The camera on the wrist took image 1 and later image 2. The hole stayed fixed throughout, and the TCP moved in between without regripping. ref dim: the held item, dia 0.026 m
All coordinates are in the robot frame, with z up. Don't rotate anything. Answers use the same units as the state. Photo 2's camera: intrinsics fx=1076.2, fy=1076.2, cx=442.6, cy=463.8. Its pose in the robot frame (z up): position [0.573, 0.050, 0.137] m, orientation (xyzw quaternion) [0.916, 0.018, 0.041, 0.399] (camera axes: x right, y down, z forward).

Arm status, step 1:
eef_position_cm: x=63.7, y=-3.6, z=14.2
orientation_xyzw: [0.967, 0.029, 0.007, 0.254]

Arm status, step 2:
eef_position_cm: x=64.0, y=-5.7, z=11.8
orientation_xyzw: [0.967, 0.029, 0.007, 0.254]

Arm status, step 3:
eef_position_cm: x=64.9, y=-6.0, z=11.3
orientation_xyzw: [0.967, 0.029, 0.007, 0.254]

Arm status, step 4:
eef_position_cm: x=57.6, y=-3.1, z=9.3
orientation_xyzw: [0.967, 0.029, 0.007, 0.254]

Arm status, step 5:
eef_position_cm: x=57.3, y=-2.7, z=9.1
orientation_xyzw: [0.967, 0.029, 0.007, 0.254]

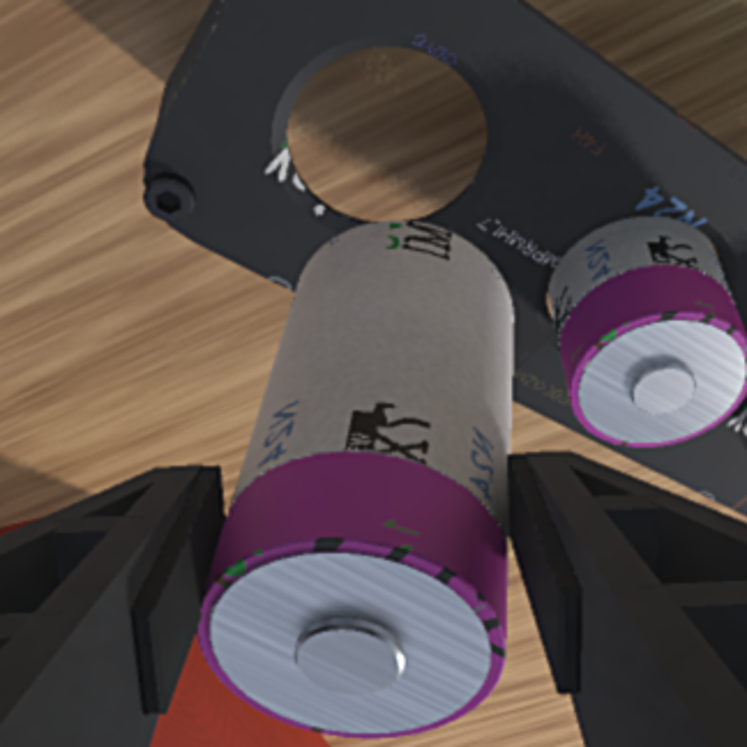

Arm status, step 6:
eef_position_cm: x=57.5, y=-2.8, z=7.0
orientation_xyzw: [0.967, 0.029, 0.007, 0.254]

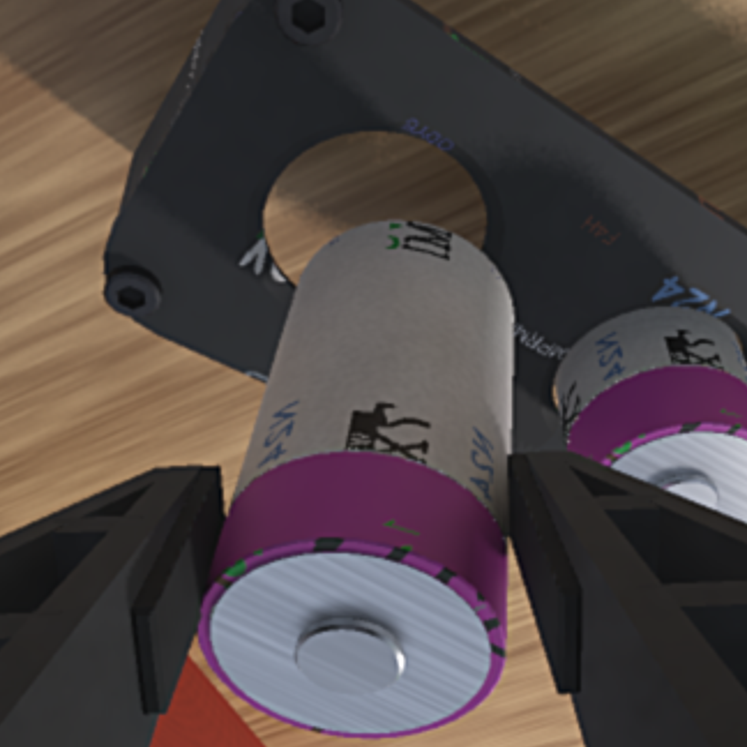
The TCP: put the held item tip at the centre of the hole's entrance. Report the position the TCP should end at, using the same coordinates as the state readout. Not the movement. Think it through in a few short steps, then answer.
Now at x=57.5, y=-2.8, z=7.0
Move by x=-0.3, y=0.5, z=-0.8
x: 57.5 - 0.3 = 57.2
y: -2.8 + 0.5 = -2.3
z: 7.0 - 0.8 = 6.2
So: x=57.2, y=-2.3, z=6.2

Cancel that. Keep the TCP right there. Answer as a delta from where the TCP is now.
x=0.0, y=0.0, z=0.0

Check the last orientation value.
[0.967, 0.029, 0.007, 0.254]

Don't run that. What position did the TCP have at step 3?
x=64.9, y=-6.0, z=11.3
